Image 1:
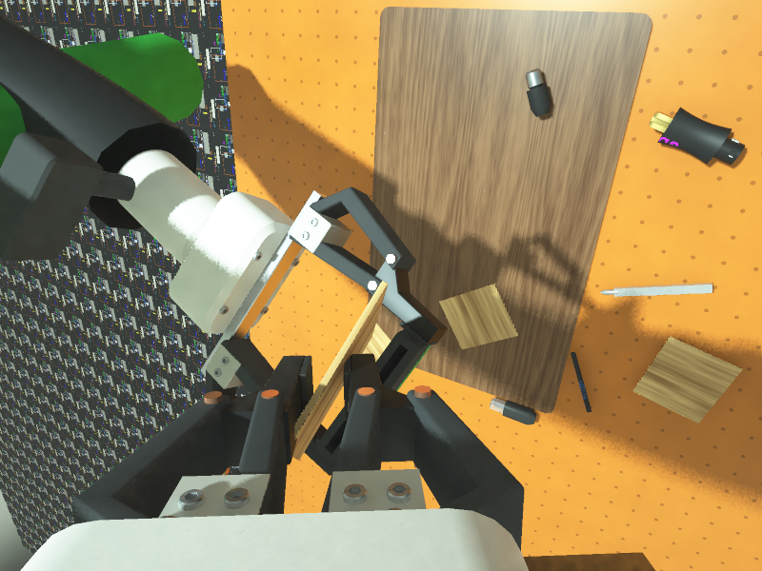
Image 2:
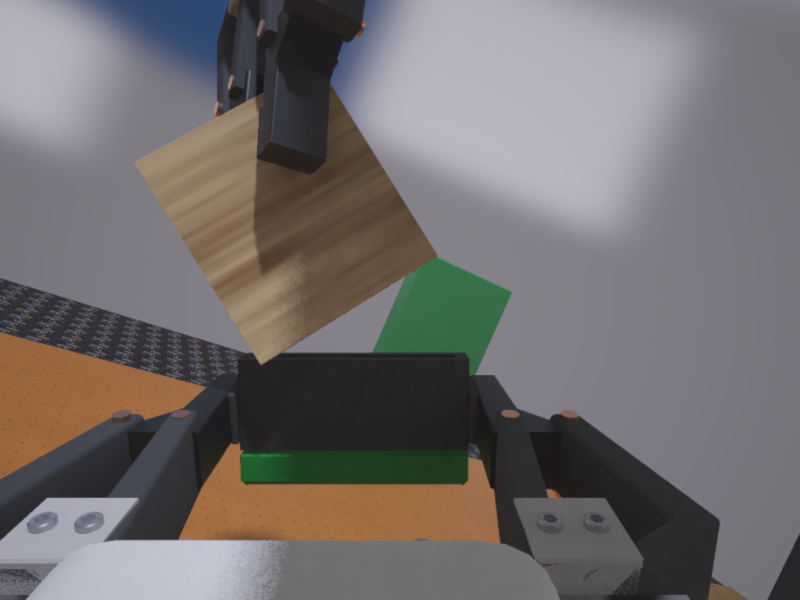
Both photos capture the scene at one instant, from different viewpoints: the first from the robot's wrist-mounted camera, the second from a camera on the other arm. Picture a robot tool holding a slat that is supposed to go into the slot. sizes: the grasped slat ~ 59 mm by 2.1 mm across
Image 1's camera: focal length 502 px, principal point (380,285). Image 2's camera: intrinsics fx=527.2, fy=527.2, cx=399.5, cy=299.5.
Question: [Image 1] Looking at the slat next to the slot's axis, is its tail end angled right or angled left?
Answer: Right
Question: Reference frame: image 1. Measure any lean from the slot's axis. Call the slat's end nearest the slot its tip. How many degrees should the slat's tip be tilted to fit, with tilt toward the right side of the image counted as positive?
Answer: 22°
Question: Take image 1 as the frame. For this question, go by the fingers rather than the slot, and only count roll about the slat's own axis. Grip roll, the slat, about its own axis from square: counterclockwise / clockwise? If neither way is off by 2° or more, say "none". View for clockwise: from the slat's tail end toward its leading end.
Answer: Clockwise
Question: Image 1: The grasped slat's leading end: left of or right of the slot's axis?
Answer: Left
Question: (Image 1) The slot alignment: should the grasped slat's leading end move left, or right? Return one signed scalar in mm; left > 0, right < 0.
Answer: -8
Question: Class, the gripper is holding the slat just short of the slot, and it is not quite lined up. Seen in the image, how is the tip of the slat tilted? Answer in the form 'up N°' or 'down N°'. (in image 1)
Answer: down 23°
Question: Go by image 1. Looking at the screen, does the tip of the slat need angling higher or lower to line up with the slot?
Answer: Higher
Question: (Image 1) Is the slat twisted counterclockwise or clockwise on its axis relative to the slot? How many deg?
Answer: Counterclockwise, 9°
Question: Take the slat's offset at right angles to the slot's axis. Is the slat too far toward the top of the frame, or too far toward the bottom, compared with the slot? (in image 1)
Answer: Too far toward the top
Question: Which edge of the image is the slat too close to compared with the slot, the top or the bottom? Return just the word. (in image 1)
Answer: top
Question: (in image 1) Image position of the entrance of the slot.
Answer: (365,400)
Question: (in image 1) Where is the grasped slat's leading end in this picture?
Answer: (335,394)
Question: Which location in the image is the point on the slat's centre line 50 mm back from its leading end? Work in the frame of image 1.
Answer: (336,371)
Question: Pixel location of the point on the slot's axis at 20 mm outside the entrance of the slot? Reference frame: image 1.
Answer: (348,412)
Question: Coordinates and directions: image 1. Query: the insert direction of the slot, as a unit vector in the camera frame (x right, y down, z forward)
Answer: [0.30, -0.03, 0.95]
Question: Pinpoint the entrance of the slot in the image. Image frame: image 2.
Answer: (355,356)
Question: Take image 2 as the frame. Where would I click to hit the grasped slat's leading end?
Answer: (351,309)
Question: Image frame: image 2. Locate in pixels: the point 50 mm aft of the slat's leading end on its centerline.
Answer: (259,161)
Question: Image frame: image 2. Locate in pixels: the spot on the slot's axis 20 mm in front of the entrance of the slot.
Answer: (354,291)
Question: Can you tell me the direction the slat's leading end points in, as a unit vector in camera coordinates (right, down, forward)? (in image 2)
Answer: [0.53, 0.85, 0.00]
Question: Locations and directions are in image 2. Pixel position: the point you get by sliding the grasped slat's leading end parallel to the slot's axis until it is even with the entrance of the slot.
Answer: (352,362)
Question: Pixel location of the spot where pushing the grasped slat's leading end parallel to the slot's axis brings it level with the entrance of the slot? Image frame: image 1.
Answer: (348,386)
